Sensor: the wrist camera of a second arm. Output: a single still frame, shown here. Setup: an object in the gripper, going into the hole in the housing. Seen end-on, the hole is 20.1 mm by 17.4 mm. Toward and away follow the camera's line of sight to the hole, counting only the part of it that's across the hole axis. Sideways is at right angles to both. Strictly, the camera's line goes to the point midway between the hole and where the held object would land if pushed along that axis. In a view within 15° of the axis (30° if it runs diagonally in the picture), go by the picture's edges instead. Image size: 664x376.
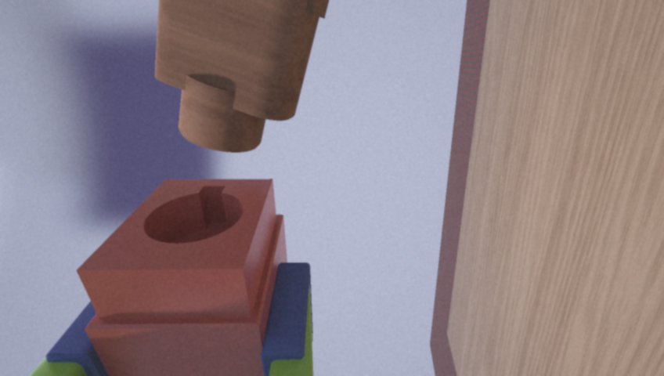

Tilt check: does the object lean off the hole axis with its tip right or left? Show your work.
Tip at (221, 136)
20 mm back along its center line: (236, 39)
If it were straight, that would be at (204, 34)
The difference has a component of 29.7 px right
At about 5.46 px/mm, that's 29.7 / 5.46 = 5.4 mm
Its tail end leans asin(5.4 / 20) = 16° that way, so its tip points left
Answer: Left
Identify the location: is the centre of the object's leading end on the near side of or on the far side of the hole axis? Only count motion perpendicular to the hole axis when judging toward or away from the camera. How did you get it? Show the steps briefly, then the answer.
Tip at (221, 136), hole at (195, 214)
Gap along the axis ≈ 9.4 mm
Pushed straight in, it lands at (227, 175)
Its miss has a component of 33.0 px to the far side
Scale that way ≈ 2.18 px/mm
Offset = 33.0 / 2.18 = 15.1 mm
Answer: Far side
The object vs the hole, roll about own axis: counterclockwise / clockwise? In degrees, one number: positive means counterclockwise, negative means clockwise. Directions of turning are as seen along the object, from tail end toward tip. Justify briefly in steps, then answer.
Across its tip, its midline runs from (188, 123) to (254, 148)
Matched to the hole, that would run from (183, 125) to (257, 145)
So it's rolled about 14° clockwise
Answer: -14
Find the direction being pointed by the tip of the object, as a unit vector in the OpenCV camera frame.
[-0.29, 0.85, 0.43]
